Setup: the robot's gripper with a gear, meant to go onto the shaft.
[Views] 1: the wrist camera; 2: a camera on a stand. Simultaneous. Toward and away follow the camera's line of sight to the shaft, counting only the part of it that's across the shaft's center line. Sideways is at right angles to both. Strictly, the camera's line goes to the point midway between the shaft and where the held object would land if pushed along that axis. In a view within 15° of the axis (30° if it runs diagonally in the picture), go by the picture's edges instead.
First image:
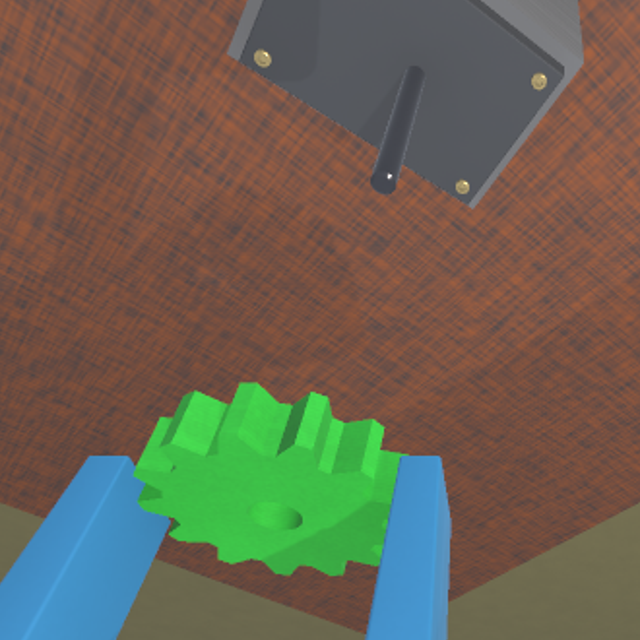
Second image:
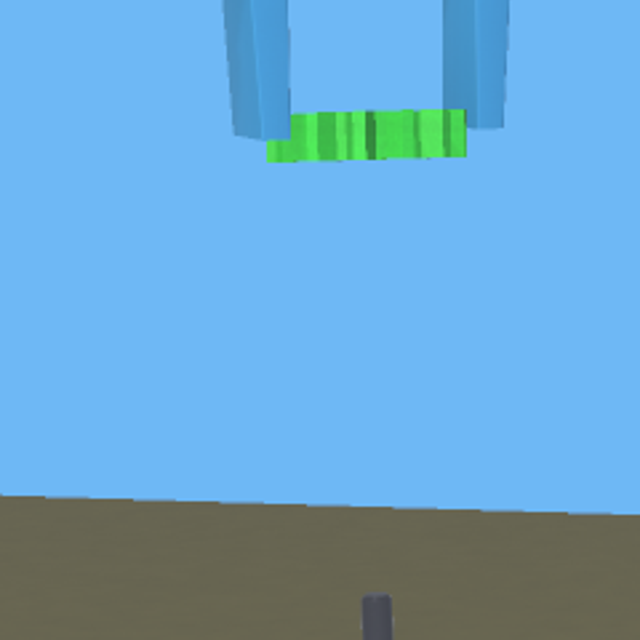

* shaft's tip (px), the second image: (376,594)
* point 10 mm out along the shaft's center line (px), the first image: (376,207)

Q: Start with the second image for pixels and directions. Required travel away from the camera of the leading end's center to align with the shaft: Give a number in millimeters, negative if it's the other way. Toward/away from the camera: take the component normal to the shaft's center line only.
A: 0.3
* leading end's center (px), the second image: (367,159)
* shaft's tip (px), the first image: (382,184)
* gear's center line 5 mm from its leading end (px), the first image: (282,493)
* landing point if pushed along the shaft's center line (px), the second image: (382,594)
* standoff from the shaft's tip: 85.6 mm
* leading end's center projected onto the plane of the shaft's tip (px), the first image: (378,182)
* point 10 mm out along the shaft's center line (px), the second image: (374,544)
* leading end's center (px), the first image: (290,466)
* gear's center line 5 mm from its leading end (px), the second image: (366,133)

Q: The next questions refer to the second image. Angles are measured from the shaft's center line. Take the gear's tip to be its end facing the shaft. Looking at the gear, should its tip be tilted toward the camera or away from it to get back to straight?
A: away

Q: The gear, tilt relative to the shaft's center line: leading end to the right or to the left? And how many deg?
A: 0°

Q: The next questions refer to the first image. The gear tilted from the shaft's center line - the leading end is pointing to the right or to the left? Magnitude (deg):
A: 0°
